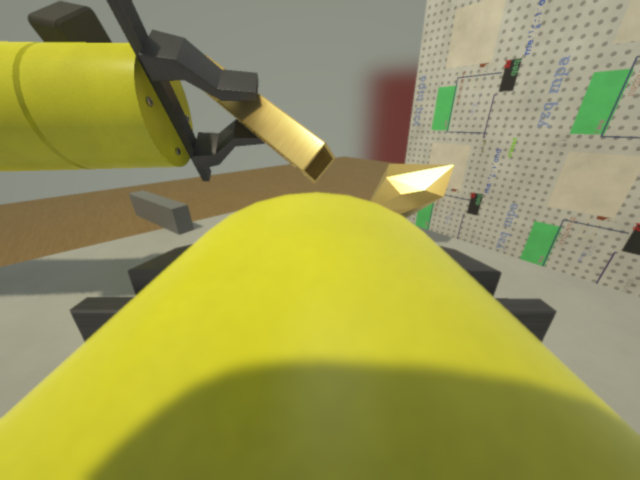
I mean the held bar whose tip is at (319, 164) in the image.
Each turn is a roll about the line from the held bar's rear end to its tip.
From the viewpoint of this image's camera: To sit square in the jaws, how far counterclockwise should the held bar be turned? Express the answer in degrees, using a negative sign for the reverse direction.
-30
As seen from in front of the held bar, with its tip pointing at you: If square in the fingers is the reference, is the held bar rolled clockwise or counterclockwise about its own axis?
counterclockwise
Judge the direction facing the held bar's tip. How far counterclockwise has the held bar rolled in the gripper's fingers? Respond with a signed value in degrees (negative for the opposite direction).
+30
